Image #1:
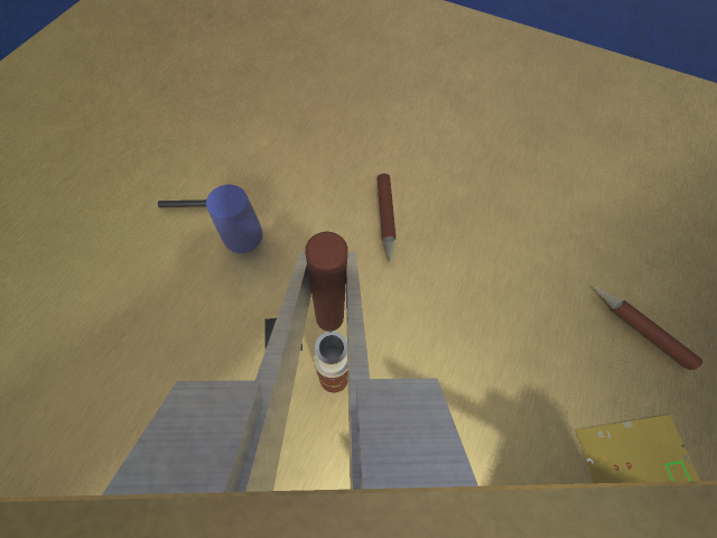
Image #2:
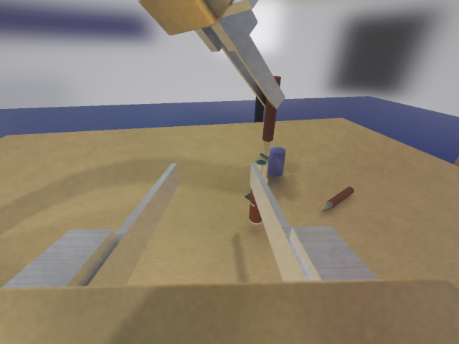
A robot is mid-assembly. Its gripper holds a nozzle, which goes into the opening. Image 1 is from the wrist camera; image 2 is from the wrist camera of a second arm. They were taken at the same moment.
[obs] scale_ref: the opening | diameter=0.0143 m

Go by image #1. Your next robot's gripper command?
Shift the nozzle 7.7 mm down in the image. Then guide it straight in.
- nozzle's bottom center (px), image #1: (330, 331)
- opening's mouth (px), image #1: (331, 347)
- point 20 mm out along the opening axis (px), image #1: (330, 338)
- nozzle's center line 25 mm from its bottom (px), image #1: (329, 318)
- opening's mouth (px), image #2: (261, 162)
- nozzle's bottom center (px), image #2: (265, 156)
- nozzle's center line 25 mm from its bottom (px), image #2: (267, 139)
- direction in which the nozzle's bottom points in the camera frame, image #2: [0.00, 0.84, 0.54]
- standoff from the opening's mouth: 6.6 mm
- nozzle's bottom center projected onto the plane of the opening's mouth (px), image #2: (265, 160)
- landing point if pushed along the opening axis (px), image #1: (330, 334)
